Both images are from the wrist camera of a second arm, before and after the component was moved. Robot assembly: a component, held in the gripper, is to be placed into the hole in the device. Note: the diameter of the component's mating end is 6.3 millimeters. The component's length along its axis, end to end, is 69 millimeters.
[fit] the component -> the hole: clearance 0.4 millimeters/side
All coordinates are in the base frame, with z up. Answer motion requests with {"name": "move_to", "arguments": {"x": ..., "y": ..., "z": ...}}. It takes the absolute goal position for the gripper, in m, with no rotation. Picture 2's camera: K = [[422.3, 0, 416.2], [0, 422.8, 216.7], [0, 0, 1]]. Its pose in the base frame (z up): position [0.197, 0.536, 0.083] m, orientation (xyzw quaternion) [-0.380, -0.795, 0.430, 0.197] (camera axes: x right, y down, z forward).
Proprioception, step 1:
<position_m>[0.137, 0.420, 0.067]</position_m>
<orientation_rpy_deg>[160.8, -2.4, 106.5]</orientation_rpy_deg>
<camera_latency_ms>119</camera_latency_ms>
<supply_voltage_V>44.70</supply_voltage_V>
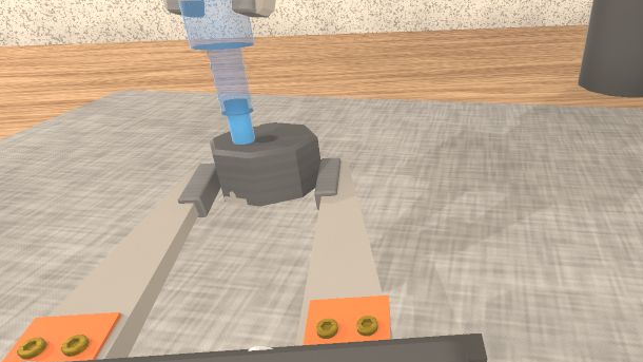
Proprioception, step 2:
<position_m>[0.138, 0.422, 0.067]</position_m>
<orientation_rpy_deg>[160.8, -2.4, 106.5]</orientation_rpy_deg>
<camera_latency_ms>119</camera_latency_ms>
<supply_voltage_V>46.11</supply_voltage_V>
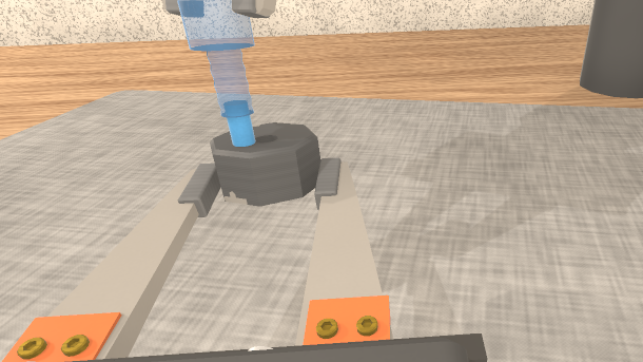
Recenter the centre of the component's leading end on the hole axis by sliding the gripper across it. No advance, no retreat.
{"name": "move_to", "arguments": {"x": 0.131, "y": 0.423, "z": 0.067}}
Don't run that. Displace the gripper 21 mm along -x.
{"name": "move_to", "arguments": {"x": 0.117, "y": 0.422, "z": 0.067}}
